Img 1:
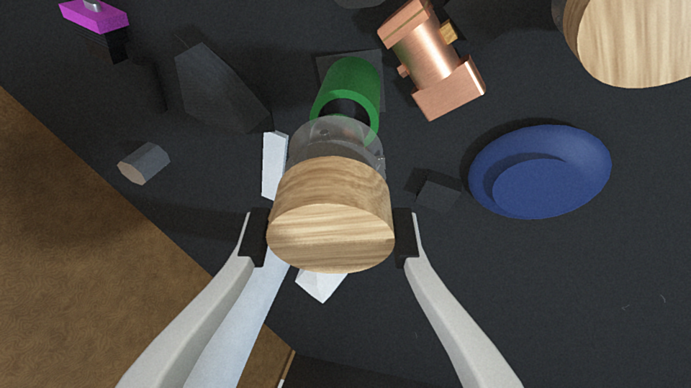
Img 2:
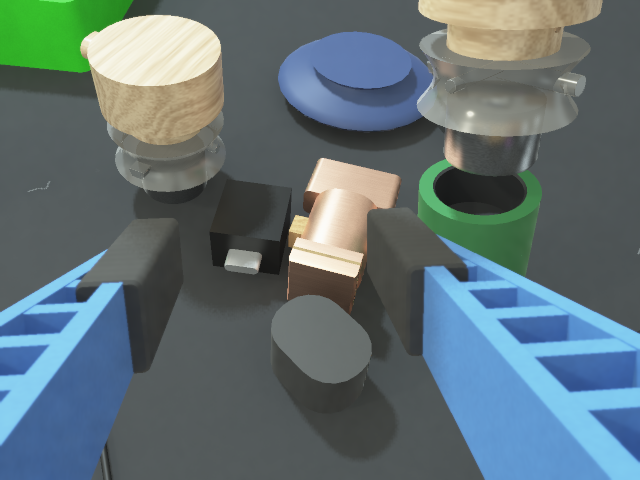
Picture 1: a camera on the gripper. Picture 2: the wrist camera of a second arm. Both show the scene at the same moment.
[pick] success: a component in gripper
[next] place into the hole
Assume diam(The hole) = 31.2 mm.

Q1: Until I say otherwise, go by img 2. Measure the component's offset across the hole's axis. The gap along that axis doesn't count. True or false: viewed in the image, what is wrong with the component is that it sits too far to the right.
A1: True

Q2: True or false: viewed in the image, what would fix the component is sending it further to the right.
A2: False

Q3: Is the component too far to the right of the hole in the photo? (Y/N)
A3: Y

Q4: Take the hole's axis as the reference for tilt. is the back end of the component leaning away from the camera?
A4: yes

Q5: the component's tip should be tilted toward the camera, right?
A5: no

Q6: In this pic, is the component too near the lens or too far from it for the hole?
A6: Too near
